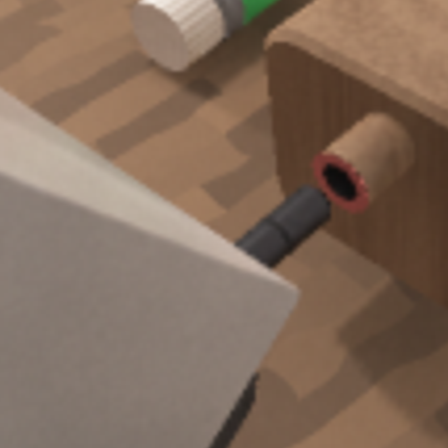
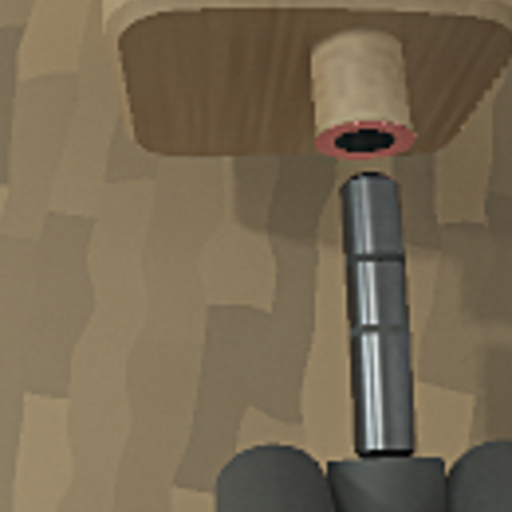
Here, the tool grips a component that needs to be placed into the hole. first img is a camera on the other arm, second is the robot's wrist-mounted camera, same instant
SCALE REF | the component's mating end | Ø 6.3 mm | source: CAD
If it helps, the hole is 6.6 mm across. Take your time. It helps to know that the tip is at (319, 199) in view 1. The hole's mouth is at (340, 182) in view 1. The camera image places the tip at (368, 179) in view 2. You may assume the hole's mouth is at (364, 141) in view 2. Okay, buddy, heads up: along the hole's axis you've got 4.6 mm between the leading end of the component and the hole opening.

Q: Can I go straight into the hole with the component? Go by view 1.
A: Yes. It's lined up and straight, so push it straight in.
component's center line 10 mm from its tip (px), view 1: (272, 239)
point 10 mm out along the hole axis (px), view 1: (294, 221)
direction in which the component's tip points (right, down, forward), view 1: [0.66, -0.60, 0.45]
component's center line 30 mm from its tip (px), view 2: (385, 460)
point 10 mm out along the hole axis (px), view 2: (372, 227)
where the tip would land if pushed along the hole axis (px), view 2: (365, 140)
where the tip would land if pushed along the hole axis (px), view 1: (340, 181)
